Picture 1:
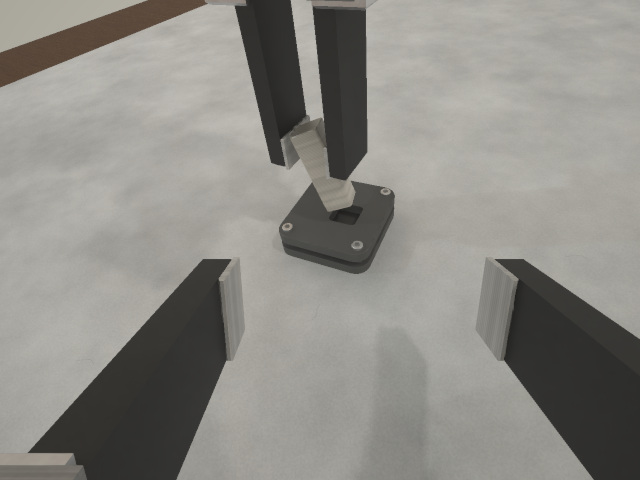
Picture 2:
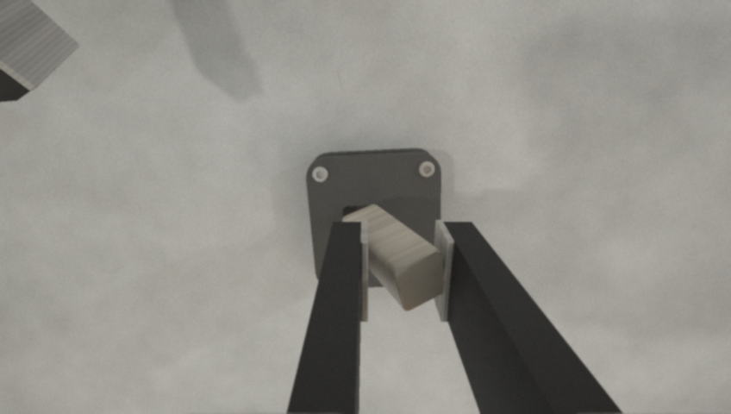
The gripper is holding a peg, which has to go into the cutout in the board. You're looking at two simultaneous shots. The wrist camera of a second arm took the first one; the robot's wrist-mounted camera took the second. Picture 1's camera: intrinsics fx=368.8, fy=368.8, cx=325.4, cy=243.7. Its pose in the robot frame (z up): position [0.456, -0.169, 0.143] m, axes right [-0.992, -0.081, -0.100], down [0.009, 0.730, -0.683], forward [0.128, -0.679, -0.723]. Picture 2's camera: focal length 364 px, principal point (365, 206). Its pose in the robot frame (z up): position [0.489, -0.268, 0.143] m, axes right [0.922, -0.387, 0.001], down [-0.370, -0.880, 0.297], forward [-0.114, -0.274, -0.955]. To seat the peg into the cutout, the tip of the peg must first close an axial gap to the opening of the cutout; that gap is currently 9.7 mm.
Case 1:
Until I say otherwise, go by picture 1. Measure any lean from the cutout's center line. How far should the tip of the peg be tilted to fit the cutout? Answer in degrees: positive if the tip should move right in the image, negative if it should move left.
-18°
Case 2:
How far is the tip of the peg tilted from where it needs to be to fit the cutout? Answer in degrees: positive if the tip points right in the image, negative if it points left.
+18°
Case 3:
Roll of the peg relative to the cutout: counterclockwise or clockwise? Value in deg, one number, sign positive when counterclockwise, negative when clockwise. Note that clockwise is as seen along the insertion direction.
14
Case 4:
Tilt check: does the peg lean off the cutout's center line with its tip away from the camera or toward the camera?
Toward
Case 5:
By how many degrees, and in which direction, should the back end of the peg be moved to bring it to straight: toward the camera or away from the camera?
11°, toward the camera
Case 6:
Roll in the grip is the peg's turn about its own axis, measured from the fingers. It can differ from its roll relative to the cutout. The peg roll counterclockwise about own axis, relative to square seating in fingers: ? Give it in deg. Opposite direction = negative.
17
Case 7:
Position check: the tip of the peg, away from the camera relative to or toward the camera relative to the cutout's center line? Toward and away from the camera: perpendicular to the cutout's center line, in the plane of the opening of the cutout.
Toward
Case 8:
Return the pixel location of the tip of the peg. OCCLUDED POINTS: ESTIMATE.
(341, 201)
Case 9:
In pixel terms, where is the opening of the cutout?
(346, 213)
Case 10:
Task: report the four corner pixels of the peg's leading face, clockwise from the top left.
(332, 197), (355, 191), (351, 206), (327, 212)
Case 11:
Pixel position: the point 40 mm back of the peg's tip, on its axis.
(306, 128)
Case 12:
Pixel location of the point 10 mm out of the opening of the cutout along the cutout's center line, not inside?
(344, 198)
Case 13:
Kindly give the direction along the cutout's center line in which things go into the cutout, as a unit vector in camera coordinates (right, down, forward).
[0.10, 0.68, 0.72]
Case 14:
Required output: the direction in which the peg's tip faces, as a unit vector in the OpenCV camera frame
[0.41, 0.74, 0.53]
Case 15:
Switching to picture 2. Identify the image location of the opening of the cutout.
(362, 224)
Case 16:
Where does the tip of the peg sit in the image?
(364, 226)
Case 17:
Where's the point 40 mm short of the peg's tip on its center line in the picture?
(421, 280)
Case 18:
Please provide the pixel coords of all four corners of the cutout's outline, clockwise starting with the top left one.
(341, 206), (381, 204), (382, 241), (344, 242)
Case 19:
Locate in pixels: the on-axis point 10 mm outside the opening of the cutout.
(362, 233)
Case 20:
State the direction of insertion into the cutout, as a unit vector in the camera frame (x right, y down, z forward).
[0.00, -0.30, 0.95]
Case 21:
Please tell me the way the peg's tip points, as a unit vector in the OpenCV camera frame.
[-0.36, -0.28, 0.89]
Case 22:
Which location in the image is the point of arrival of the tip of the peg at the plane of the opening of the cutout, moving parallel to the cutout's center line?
(364, 217)
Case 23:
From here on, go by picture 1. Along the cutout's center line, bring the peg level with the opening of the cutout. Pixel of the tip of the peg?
(342, 216)
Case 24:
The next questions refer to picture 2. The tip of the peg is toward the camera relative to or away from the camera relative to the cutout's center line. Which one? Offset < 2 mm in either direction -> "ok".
Toward
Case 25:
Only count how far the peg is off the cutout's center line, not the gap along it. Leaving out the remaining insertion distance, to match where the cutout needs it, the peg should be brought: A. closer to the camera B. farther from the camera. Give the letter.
B
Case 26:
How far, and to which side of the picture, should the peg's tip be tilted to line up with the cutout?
21° to the right
